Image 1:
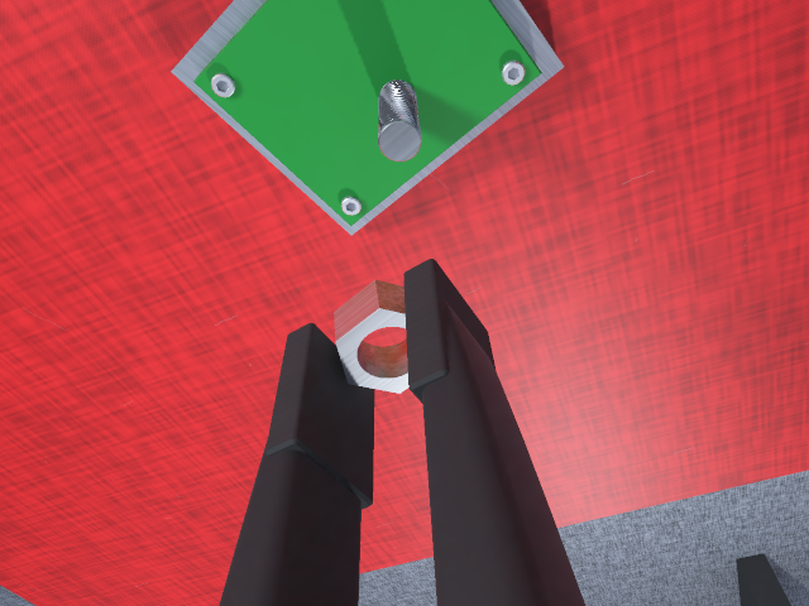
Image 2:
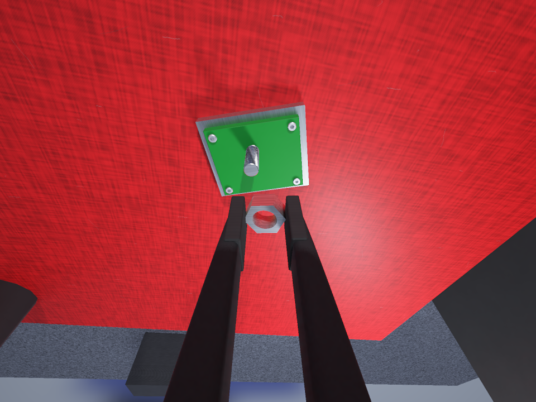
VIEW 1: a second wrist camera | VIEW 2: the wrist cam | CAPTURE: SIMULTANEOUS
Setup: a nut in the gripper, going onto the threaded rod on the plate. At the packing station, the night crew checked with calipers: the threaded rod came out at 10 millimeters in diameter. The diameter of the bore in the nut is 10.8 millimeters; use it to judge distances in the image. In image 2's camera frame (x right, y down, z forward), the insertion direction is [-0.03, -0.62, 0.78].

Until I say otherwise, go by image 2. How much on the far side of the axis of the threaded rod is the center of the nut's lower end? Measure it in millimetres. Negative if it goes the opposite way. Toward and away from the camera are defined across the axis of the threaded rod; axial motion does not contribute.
-9.0
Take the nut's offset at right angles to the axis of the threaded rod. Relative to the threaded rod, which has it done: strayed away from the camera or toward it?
toward
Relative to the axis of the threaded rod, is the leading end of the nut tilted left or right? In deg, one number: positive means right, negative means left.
+6
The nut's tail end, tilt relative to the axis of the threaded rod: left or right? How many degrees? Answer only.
Left, 6°
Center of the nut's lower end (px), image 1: [385, 322]
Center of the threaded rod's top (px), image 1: [399, 142]
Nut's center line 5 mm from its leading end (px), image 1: [388, 339]
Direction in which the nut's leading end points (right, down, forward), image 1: [-0.12, -0.57, 0.81]
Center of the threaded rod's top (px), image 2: [251, 170]
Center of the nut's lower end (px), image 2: [266, 207]
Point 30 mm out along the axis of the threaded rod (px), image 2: [248, 198]
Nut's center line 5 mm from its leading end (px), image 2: [265, 214]
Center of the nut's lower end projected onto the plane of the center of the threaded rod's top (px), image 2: [265, 158]
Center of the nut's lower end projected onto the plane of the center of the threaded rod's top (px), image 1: [384, 192]
